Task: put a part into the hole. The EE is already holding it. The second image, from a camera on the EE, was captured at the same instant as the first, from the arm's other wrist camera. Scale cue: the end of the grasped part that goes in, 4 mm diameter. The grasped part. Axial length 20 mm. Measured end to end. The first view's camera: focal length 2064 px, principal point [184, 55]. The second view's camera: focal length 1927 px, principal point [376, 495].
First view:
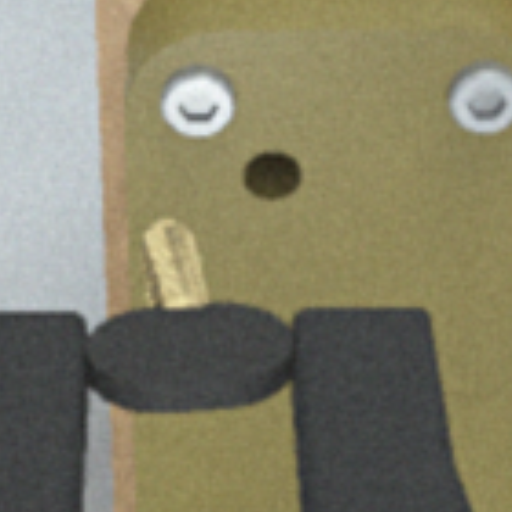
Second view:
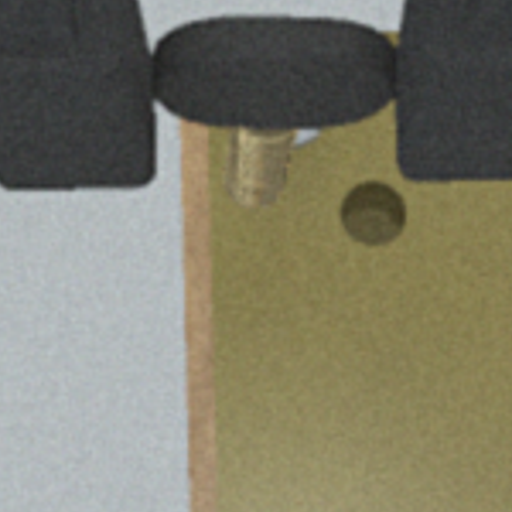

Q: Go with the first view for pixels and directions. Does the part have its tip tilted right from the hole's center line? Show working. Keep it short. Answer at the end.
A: Tip at [167, 243]
20 mm back along its center line: [198, 398]
If it were straight, that would be at [166, 431]
The difference has a component of 33.0 px right
At about 15.8 px/mm, that's 33.0 / 15.8 = 2.1 mm
Its back end leans asin(2.1 / 20) = 6° that way, so its tip points left
Answer: no
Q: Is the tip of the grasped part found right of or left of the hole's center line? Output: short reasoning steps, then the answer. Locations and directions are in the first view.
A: Tip at [167, 243], hole at [272, 176]
Gap along the axis ≈ 8.5 mm
Pushed straight in, it lands at [167, 176]
Its miss has a component of 104.9 px left
Scale that way ≈ 13.28 px/mm
Offset = 104.9 / 13.28 = 7.9 mm
Answer: left
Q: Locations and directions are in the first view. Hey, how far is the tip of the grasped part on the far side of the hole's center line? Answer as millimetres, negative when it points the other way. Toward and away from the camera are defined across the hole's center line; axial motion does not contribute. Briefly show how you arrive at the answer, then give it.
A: The first view: tip at [167, 243], hole at [272, 176]
The second view: tip at [253, 181], hole at [373, 213]
Let g be the gap along the axis, d the offset away from the first view's camera, and s the offset to the right in the first view
s ≈ -7.9 mm
In the first view it looks 4.3 mm out along the axis: 0.57 g + 0.82 d + 0.04 s = 4.3
In the second view it looks 0.7 mm out along the axis: 0.25 g - 0.94 d + 0.22 s = 0.7
Solving: g = 8.6 mm, d = -0.3 mm
Answer: -0.3
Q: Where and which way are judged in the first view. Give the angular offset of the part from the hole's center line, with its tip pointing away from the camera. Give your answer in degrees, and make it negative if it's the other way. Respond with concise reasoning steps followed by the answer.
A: If it were straight, the part would be seen about 37° from end-on
It's seen about 30° from end-on
Its back end leans 37 - 30 = 7° closer to the camera, so its tip points farther from the camera
Answer: +7
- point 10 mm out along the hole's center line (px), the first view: [278, 256]
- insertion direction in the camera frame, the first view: [-0.01, -0.52, 0.85]
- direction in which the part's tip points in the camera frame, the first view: [-0.11, -0.40, 0.91]
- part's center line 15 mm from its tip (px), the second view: [274, 78]
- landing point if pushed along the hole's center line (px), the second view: [256, 214]
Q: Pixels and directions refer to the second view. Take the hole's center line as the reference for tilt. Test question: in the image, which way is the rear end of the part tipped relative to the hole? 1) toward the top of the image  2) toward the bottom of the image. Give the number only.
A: 1
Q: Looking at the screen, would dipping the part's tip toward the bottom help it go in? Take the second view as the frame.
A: No
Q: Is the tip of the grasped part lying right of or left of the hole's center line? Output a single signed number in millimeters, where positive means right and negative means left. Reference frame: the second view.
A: -7.9
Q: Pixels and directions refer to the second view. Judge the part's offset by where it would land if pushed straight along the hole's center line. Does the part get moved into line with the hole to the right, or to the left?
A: right
